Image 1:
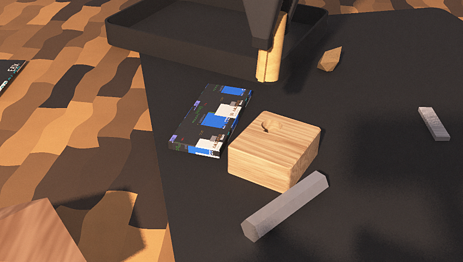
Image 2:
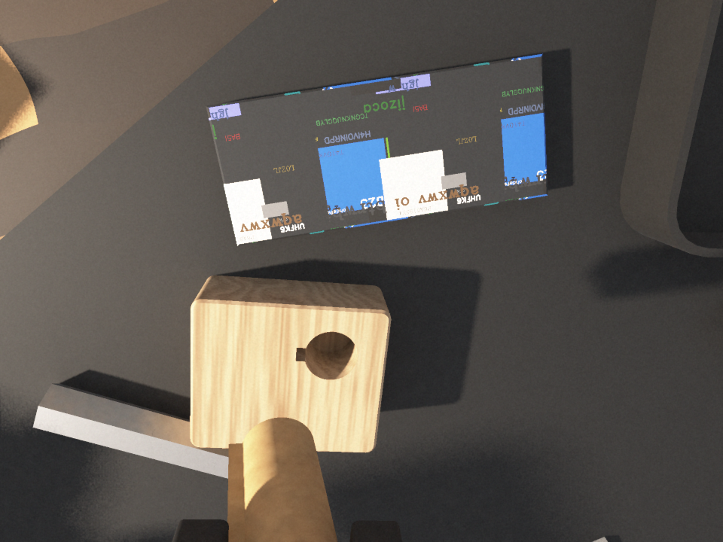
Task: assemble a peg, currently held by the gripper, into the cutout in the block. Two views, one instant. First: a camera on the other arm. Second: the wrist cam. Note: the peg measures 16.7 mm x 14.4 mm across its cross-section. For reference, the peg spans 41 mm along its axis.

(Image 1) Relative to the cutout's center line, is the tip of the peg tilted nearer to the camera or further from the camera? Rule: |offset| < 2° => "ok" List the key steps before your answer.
Tip at [267, 77]
10 mm back along its center line: [268, 62]
If it were straight, that would be at [267, 63]
The difference has a component of 0.9 px further from the camera
At about 0.72 px/mm, that's 0.9 / 0.72 = 1.2 mm
Its tail end leans asin(1.2 / 10) = 7° that way, so its tip points nearer to the camera
Final answer: nearer

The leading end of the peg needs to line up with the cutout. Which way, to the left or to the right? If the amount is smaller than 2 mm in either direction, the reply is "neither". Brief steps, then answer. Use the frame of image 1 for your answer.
Tip at [267, 77], cutout at [271, 125]
Gap along the axis ≈ 42.8 mm
Pushed straight in, it lands at [263, 133]
Its miss has a component of 7.7 px to the left
Scale that way ≈ 1.46 px/mm
Offset = 7.7 / 1.46 = 5.3 mm
Final answer: right

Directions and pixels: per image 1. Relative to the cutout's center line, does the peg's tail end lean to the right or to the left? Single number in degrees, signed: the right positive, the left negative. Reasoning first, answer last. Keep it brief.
Tip at [267, 77]
10 mm back along its center line: [268, 62]
If it were straight, that would be at [267, 63]
The difference has a component of 0.9 px to the right
At about 1.62 px/mm, that's 0.9 / 1.62 = 0.6 mm
Its tail end leans asin(0.6 / 10) = 3° that way, so its tip points to the left
Final answer: 3

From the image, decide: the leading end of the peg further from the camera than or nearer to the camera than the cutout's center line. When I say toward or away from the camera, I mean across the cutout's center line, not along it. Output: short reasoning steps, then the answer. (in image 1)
Image 1: tip at [267, 77], cutout at [271, 125]
Image 2: tip at [278, 449], cutout at [331, 356]
Let g be the gap along the axis, d the offset away from image 1's camera, and s the offset to the right in image 1
s ≈ -5.3 mm
In image 1 it looks 29.9 mm out along the axis: 0.83 g + 0.55 d + 0.01 s = 29.9
In image 2 it looks -11.6 mm across the axis (right is positive): 0.96 d + 0.28 s = -11.6
Solving: g = 43.1 mm, d = -10.5 mm
Final answer: nearer
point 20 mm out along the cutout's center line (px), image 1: [273, 100]
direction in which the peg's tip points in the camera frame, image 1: [-0.08, 0.88, 0.46]
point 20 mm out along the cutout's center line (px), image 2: [333, 393]
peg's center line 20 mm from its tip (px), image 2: [287, 525]
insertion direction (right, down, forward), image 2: [-0.08, -0.30, 0.95]
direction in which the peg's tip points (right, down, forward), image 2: [-0.22, -0.31, 0.93]
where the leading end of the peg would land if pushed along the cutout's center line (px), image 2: [288, 352]
